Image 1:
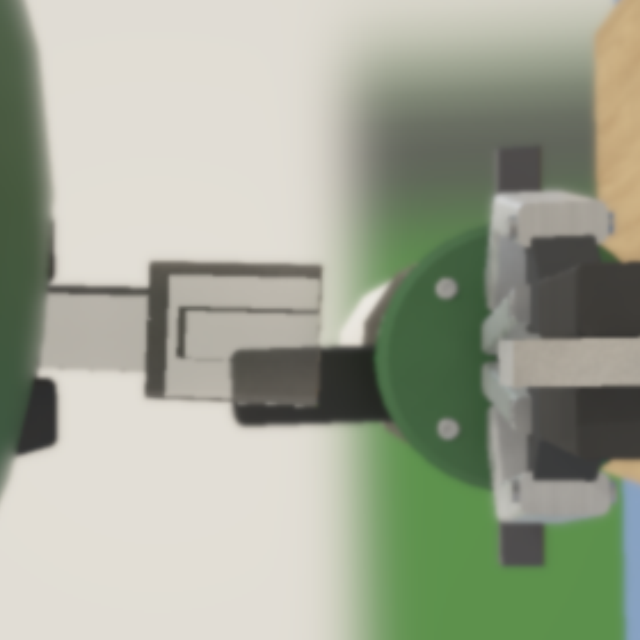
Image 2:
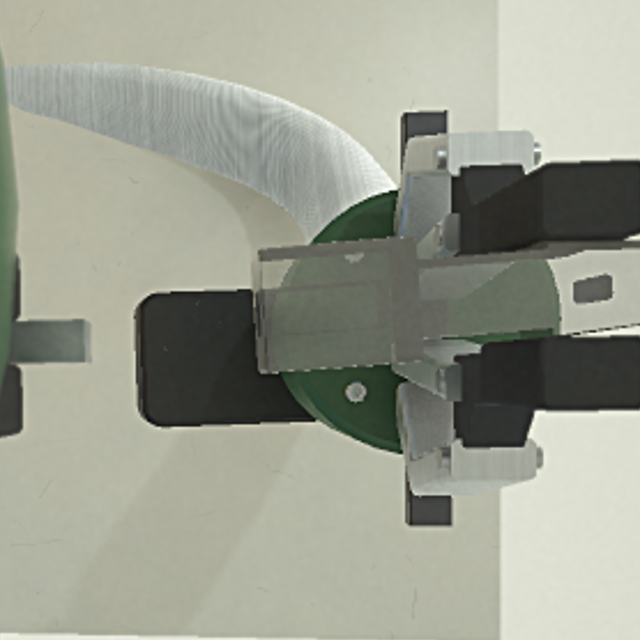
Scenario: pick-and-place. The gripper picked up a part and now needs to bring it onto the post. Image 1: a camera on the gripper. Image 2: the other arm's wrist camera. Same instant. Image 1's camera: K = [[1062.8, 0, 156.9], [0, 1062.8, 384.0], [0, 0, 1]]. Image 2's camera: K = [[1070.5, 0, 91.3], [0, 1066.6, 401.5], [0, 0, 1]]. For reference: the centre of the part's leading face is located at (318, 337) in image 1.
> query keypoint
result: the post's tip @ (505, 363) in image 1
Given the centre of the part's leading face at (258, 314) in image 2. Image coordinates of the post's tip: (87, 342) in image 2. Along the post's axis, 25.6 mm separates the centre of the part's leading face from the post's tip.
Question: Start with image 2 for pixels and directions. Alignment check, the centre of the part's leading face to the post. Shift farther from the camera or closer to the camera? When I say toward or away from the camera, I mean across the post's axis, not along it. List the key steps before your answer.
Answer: Image 2: leading end at (258, 314), post at (87, 342)
Image 1: leading end at (318, 337), post at (505, 363)
Let g be the gap along the axis, d the offset away from image 2's camera, and s the offset downward in image 2
s ≈ -3.6 mm
In image 2 it looks 26.2 mm out along the axis: 1.0 g + 0.1 d = 26.2
In image 1 it looks 24.0 mm out along the axis: 0.98 g - 0.18 d - 0.01 s = 24.0
Solving: g = 25.6 mm, d = 6.2 mm
Answer: Closer
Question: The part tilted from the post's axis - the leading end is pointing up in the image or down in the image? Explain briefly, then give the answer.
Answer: Leading end at (258, 314)
50 mm back along its center line: (597, 287)
If it were straight, that would be at (598, 305)
The difference has a component of 17.9 px up in the image
At about 6.74 px/mm, that's 17.9 / 6.74 = 2.7 mm
Its back end leans asin(2.7 / 50) = 3° that way, so its leading end points down in the image
Answer: Down
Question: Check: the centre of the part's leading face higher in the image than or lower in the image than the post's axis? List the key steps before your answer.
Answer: Leading end at (258, 314), post at (87, 342)
Gap along the axis ≈ 25.6 mm
Pushed straight on, it lands at (91, 318)
Its miss has a component of 23.5 px up in the image
Scale that way ≈ 6.55 px/mm
Offset = 23.5 / 6.55 = 3.6 mm
Answer: Higher
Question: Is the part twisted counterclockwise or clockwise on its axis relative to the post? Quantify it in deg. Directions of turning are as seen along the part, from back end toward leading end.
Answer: Counterclockwise, 1°
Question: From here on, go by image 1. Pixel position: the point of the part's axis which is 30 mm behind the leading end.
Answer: (101, 330)
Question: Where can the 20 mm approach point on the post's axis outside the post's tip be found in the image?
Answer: (358, 365)
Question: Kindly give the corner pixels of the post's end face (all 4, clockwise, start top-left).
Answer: (498, 341), (512, 340), (513, 386), (499, 384)
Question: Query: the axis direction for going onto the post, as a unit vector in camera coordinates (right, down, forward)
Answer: [0.99, -0.02, -0.13]
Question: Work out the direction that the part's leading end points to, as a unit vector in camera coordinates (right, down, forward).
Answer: [0.99, 0.04, -0.13]
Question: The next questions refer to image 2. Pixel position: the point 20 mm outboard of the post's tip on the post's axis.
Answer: (222, 339)
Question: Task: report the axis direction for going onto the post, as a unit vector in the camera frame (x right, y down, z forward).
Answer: [-1.00, 0.02, 0.10]
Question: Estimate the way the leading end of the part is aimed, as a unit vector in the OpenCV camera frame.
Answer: [-0.99, 0.07, 0.10]
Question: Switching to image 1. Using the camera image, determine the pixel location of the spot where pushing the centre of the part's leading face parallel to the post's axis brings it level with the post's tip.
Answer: (514, 333)
